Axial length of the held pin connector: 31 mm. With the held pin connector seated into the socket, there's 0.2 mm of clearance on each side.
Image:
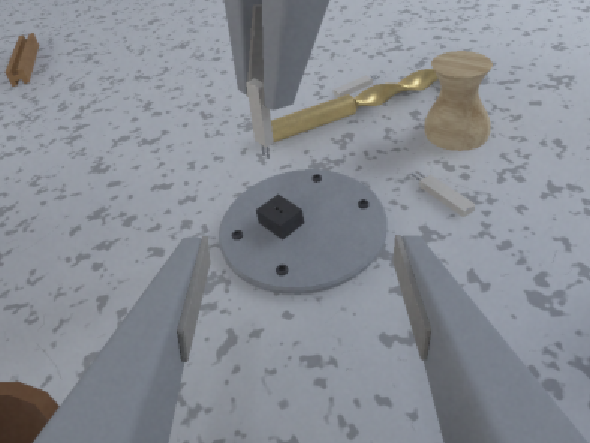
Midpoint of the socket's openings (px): [278, 209]
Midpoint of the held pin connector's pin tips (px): [265, 156]
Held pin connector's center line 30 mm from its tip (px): [256, 85]
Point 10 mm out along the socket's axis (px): [275, 189]
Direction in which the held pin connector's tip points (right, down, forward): [0.07, 0.80, 0.60]
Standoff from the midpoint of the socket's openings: 26.7 mm
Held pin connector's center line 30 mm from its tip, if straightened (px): [252, 82]
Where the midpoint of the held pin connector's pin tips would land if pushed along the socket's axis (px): [276, 211]
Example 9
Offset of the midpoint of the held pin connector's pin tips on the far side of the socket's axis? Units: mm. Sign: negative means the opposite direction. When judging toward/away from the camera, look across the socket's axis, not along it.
-0.8
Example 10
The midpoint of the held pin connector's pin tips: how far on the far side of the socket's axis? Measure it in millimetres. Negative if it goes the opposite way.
-0.8
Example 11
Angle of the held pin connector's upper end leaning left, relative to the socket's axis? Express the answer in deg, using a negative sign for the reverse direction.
-2
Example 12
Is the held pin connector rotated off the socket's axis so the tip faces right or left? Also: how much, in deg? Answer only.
Left, 2°
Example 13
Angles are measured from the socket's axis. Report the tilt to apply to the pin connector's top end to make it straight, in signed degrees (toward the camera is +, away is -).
-4°
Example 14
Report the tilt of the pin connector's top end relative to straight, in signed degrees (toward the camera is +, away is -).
+4°
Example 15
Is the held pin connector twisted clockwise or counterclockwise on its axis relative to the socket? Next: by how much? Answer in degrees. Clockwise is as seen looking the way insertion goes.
Unclear from this view: somewhere between 45° clockwise and 12° counterclockwise. A closer look or another angle would help.
